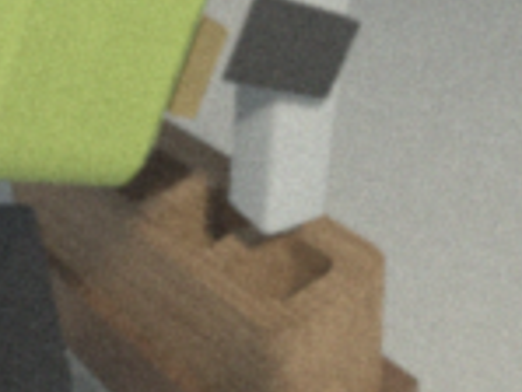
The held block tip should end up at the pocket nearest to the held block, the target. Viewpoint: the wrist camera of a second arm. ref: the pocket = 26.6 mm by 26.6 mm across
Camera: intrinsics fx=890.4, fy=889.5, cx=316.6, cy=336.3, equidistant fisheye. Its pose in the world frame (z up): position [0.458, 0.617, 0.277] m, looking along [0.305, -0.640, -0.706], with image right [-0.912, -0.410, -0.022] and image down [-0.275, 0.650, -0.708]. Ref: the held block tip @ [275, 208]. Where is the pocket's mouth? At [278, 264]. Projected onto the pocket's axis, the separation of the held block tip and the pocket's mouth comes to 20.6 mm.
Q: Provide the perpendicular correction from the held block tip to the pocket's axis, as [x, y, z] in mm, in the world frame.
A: [0.1, 0.5, 0.0]
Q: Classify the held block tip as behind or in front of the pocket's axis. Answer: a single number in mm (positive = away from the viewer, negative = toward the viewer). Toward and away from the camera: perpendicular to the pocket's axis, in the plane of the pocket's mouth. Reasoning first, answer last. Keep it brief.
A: Tip at [275, 208], pocket at [278, 264]
Gap along the axis ≈ 20.6 mm
Pushed straight in, it lands at [279, 263]
Its miss has a component of 0.9 px away from the viewer
Scale that way ≈ 2.16 px/mm
Offset = 0.9 / 2.16 = 0.4 mm
So: +0.4
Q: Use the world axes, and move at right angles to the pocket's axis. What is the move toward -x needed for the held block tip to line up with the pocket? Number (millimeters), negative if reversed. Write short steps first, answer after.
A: Move to the right ≈ -0.3 mm, along [-0.88, -0.48, 0.00]
Move away from the viewer ≈ -0.4 mm, along [0.48, -0.88, 0.00]
x: -0.3 × -0.88 + -0.4 × 0.48 = 0.1 mm
So: -0.1
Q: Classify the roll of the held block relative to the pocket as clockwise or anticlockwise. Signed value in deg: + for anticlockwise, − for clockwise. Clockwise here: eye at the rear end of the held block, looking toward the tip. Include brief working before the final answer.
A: Across its tip, its midline runs from [248, 217] to [302, 199]
Matched to the pocket, that would run from [250, 219] to [300, 197]
So it's rolled about 6° clockwise
So: -6
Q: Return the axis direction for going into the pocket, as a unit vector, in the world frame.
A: [0.00, 0.00, -1.00]
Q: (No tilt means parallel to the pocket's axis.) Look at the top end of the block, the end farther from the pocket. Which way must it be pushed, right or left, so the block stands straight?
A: Left
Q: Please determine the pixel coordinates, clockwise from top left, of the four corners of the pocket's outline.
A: [216, 264], [282, 226], [341, 264], [274, 307]
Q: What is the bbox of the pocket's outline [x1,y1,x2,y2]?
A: [216, 226, 341, 307]
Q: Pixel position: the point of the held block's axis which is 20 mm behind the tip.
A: [281, 148]
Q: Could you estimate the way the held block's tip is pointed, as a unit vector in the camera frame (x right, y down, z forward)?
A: [-0.10, 0.73, 0.67]
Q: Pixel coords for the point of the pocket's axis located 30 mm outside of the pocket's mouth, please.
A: [273, 182]
